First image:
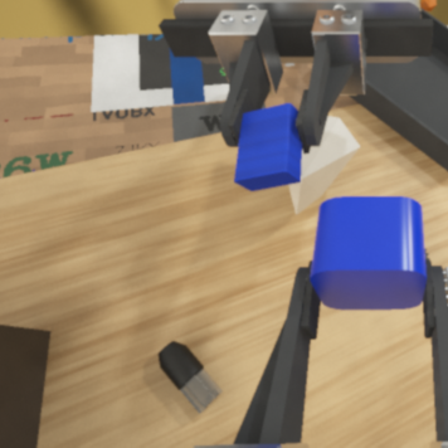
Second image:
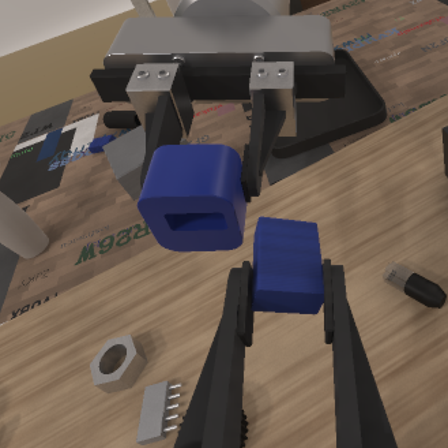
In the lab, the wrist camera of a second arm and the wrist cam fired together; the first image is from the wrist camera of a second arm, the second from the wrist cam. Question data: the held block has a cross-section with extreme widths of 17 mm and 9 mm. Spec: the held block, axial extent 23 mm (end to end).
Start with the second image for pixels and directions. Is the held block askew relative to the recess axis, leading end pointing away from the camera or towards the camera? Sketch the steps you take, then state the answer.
Leading end at (285, 230)
20 mm back along its center line: (288, 292)
If it were straight, that would be at (283, 299)
The difference has a component of 6.6 px towards the camera
At about 1.65 px/mm, that's 6.6 / 1.65 = 4.0 mm
Its tail end leans asin(4.0 / 20) = 12° that way, so its leading end points away from the camera
Answer: Away
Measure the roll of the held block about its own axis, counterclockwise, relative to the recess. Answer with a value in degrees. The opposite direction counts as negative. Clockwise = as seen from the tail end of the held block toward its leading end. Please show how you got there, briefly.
Across its leading end, its midline runs from (256, 227) to (313, 233)
Matched to the recess, that would run from (255, 232) to (314, 227)
So it's rolled about 16° clockwise
Answer: -16
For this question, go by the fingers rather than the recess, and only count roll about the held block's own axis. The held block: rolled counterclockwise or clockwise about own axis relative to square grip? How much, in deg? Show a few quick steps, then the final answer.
Across its leading end, its midline runs from (256, 227) to (313, 233)
Square in the fingers, that would run from (255, 232) to (314, 227)
So it's rolled about 16° clockwise
Answer: Clockwise, 16 degrees
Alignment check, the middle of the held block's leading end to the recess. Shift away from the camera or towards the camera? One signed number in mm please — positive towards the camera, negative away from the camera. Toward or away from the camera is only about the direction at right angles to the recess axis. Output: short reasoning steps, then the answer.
The second image: leading end at (285, 230), recess at (196, 222)
The first image: leading end at (267, 181), recess at (366, 220)
Let g be the gap along the axis, d the offset away from the second image's camera, and s the offset to the right in the second image
s ≈ 26.4 mm
In the second image it looks -1.1 mm out along the axis: 0.86 g + 0.5 d - 0.06 s = -1.1
In the first image it looks 10.4 mm out along the axis: 0.89 g - 0.44 d - 0.13 s = 10.4
Solving: g = 8.7 mm, d = -13.9 mm
Answer: -13.9
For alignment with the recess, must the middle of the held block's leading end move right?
No
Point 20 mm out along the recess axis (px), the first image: (369, 166)
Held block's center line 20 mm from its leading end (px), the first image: (272, 123)
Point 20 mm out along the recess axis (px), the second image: (184, 283)
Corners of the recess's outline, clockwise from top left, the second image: (162, 214), (223, 212), (228, 229), (171, 231)
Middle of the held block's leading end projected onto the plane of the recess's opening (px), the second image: (286, 205)
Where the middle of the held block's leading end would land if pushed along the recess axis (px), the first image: (261, 207)
